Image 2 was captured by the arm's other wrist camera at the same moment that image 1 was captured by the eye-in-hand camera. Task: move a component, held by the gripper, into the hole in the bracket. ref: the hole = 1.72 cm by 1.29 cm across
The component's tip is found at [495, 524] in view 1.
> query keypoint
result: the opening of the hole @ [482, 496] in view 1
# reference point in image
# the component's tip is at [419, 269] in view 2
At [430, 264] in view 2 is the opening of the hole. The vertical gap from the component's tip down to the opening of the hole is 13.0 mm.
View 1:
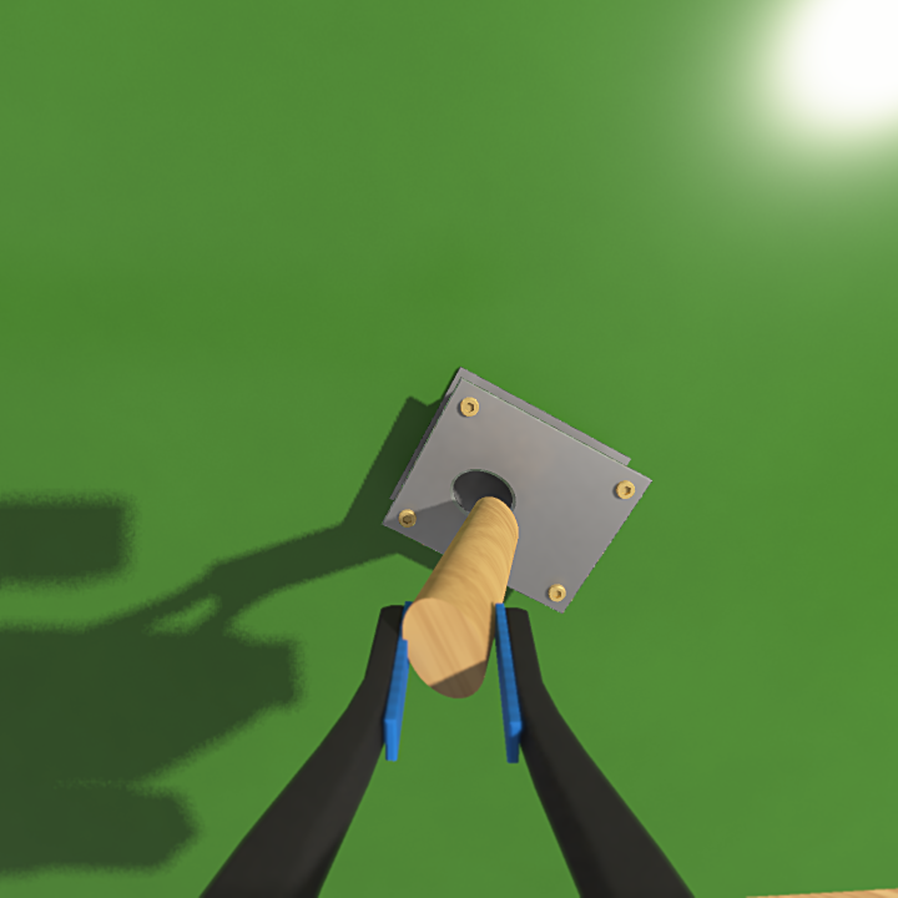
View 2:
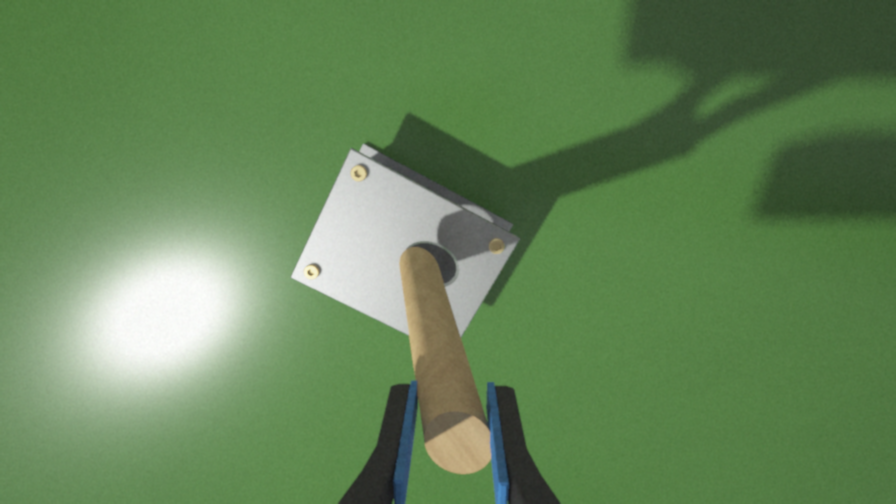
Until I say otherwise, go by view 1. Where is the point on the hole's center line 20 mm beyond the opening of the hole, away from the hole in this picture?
[486, 525]
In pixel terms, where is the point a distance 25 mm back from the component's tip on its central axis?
[482, 555]
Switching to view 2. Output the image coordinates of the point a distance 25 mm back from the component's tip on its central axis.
[430, 314]
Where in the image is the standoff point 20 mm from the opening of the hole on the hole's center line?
[427, 286]
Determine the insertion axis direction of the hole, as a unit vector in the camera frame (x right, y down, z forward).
[0.02, -0.27, 0.96]
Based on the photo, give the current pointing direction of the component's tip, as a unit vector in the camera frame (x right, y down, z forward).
[-0.15, -0.41, 0.90]
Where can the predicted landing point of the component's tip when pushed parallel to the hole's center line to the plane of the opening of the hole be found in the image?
[422, 256]
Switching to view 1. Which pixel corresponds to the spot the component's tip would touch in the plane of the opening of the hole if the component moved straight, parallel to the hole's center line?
[492, 505]
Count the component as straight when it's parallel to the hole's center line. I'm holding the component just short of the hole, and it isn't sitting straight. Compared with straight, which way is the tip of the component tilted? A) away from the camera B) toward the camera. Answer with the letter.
A
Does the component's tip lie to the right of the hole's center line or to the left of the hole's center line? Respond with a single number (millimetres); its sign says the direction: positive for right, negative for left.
2.2
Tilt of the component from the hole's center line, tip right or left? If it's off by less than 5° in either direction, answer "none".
right
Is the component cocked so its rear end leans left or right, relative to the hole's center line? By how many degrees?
9° left
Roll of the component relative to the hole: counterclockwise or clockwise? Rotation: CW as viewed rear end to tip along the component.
clockwise
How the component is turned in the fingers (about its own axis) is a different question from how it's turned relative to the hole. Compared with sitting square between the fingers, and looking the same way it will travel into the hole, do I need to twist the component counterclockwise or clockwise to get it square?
clockwise
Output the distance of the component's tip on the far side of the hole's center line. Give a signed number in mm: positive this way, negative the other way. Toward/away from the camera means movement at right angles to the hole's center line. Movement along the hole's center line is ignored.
3.1
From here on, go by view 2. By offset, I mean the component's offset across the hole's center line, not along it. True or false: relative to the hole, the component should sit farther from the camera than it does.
True
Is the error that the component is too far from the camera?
No
